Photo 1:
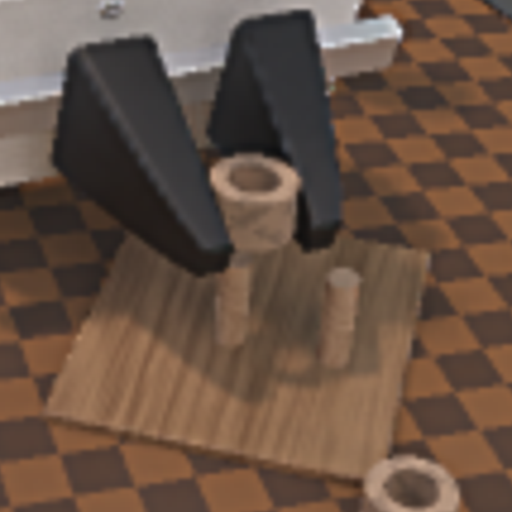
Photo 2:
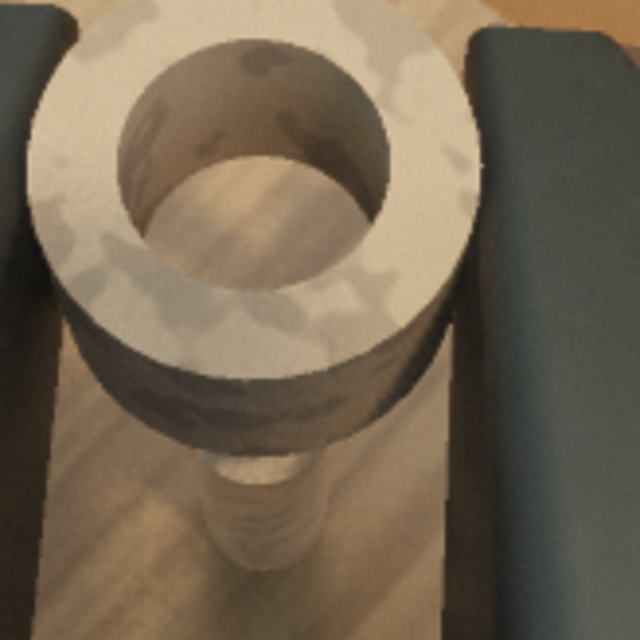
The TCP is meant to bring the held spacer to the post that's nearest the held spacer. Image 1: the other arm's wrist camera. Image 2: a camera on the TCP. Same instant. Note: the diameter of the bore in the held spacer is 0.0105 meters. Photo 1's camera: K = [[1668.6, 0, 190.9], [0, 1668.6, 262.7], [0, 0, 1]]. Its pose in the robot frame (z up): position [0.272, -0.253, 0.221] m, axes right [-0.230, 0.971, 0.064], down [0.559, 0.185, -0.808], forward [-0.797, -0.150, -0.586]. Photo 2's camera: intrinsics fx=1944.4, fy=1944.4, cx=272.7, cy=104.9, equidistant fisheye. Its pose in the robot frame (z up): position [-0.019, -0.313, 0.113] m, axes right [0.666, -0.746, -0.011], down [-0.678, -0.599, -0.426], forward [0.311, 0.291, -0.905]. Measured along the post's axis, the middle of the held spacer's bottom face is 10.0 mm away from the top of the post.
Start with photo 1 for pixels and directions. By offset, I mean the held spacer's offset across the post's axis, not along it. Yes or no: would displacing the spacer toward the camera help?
No
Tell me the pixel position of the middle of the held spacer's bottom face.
(249, 227)
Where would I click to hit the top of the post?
(236, 257)
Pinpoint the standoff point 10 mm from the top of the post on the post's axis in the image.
(240, 217)
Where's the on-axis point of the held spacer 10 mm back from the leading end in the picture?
(253, 185)
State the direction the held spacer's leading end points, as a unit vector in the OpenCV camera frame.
[-0.06, 0.81, 0.59]
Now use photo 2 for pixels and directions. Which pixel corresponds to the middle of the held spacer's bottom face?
(258, 266)
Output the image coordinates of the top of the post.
(258, 414)
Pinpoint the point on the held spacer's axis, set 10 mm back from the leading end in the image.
(254, 176)
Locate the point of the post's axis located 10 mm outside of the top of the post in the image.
(254, 350)
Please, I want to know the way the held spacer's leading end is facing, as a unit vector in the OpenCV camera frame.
[0.01, 0.43, 0.90]
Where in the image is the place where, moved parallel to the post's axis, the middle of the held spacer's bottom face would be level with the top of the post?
(262, 339)
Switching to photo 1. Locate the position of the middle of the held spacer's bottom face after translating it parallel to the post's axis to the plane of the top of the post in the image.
(245, 268)
